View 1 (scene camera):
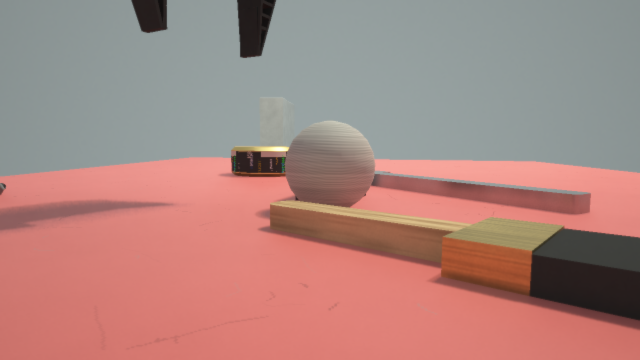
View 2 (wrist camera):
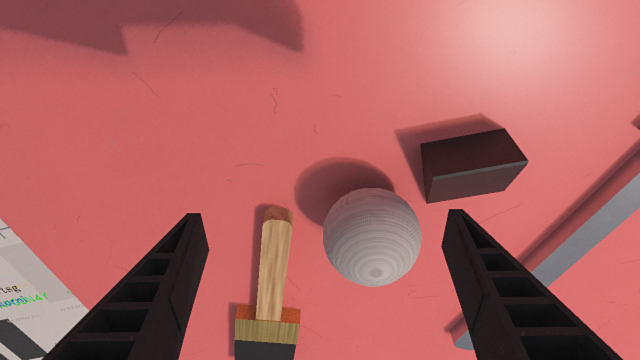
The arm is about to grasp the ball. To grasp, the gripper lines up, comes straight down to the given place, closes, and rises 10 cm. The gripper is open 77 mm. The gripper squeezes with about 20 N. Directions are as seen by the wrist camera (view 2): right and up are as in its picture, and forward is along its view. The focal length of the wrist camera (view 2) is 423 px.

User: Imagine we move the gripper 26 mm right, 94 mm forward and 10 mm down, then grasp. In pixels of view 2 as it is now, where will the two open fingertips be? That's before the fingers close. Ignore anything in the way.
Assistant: (300, 228) and (441, 226)

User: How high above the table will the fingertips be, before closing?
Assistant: 32 mm

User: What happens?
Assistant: It's held firmly, and lifts cleanly.
